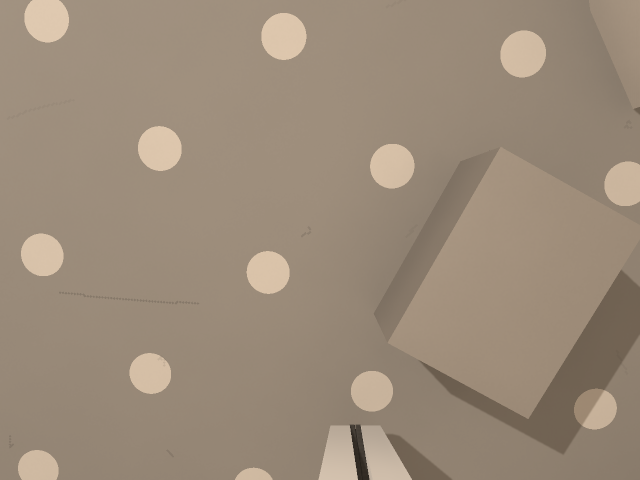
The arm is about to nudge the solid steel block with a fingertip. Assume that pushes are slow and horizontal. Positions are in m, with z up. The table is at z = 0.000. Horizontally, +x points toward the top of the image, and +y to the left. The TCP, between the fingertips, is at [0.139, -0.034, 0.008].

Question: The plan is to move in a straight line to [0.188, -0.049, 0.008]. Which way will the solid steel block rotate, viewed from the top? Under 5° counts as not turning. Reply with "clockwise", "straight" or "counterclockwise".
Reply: clockwise
